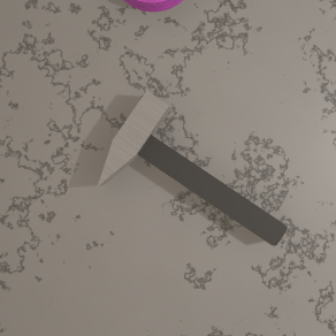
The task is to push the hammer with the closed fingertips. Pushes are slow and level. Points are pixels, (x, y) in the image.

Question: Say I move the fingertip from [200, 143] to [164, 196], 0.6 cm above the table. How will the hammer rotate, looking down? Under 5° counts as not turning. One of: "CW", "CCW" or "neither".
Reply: CW

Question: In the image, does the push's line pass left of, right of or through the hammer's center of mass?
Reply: Right of it

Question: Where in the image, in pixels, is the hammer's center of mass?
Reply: [143, 139]
